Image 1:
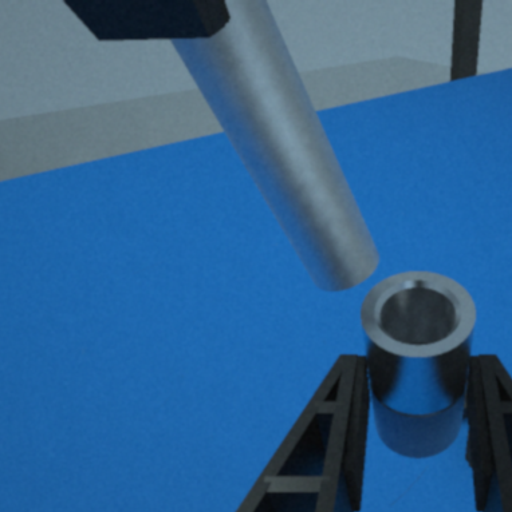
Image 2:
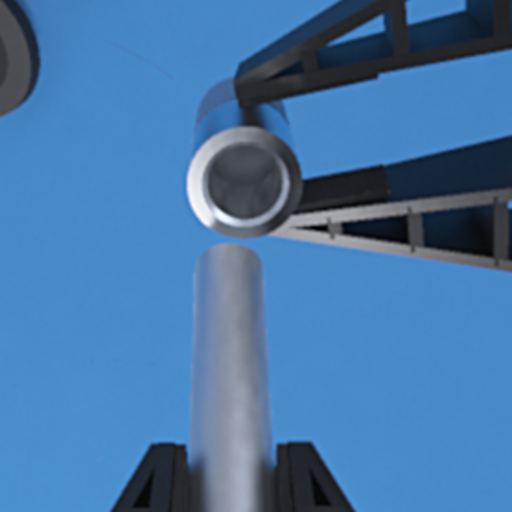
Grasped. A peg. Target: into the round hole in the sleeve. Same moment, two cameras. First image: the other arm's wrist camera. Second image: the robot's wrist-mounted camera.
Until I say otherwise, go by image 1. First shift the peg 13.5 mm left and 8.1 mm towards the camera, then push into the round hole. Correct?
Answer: Not yet. That move goes the wrong way. Tilt the peg's tail end 16.0 degrees right and 5.3 degrees towards the camera, pivoting on its tip. Shift the peg 13.5 mm right and 8.1 mm towards the camera. Then guide it straight in.
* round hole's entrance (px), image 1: (418, 310)
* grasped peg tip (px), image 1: (346, 266)
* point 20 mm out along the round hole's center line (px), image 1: (418, 230)
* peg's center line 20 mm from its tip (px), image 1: (300, 179)
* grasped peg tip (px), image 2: (229, 269)
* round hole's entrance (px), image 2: (245, 185)
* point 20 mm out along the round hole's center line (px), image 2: (247, 227)
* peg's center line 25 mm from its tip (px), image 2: (230, 365)
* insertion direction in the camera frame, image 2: [0.00, -0.59, 0.81]
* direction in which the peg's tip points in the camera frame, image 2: [-0.01, -0.80, 0.60]
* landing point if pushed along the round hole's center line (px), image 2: (228, 256)
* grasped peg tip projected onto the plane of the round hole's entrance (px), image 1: (349, 286)
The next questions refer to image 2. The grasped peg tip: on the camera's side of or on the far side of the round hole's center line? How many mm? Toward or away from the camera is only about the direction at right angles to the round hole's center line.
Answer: 15.2 mm to the far side
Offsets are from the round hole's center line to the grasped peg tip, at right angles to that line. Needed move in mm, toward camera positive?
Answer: 15.2 mm
